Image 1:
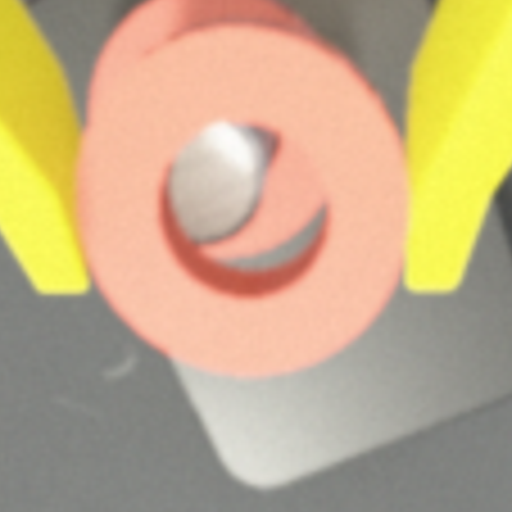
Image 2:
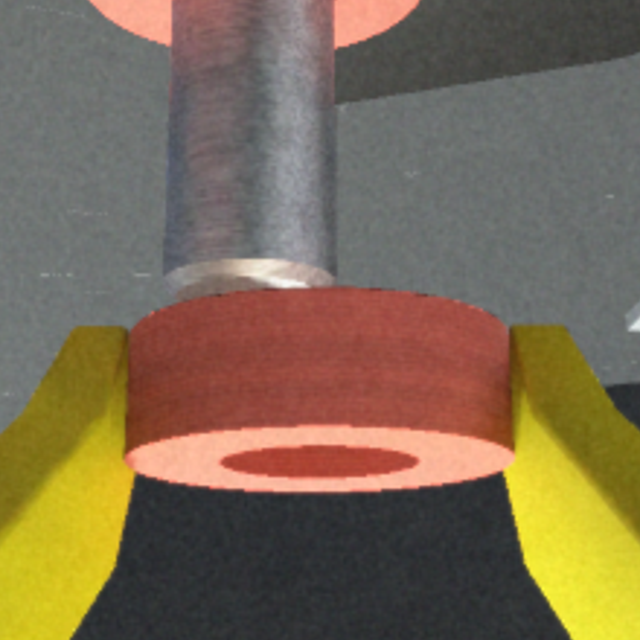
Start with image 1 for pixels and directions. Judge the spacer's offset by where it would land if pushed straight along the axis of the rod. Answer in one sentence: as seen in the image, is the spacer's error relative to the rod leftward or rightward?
Its error is rightward.
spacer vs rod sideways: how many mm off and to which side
7 mm, right
